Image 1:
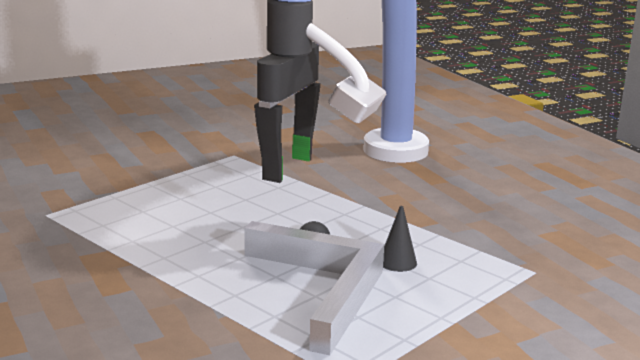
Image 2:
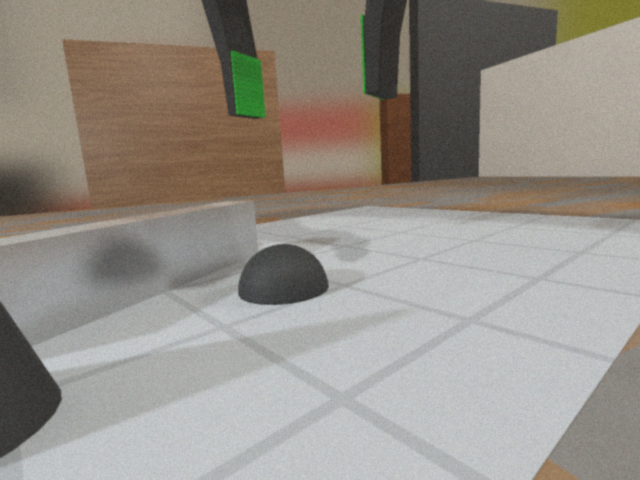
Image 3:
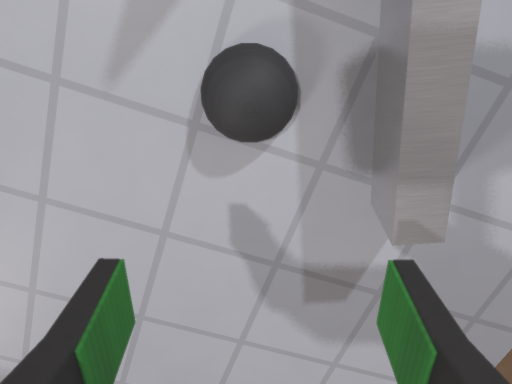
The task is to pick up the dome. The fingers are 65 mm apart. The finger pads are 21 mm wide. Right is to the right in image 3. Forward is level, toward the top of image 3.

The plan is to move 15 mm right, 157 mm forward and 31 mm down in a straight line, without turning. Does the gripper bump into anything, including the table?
No
